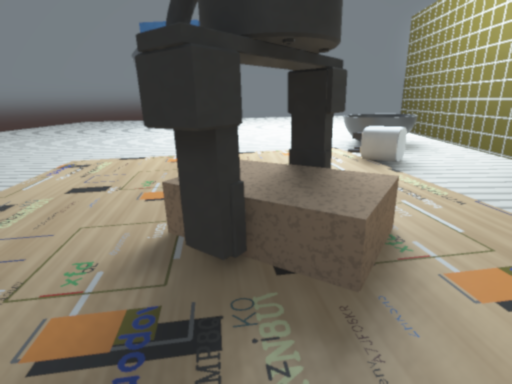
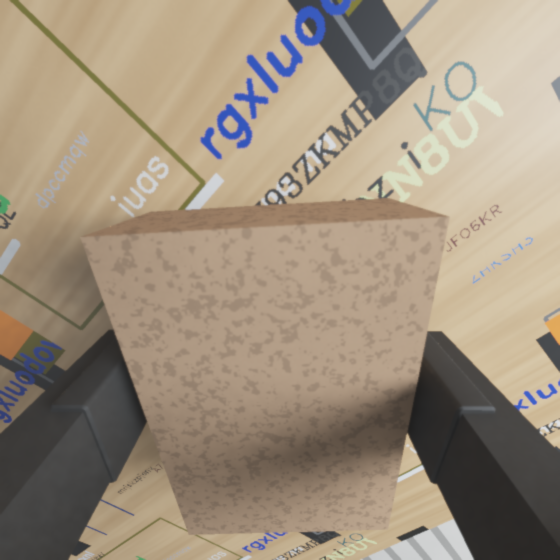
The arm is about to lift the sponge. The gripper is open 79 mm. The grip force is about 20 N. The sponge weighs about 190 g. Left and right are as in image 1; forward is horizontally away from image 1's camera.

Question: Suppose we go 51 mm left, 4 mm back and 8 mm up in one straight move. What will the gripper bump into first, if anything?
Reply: The sponge
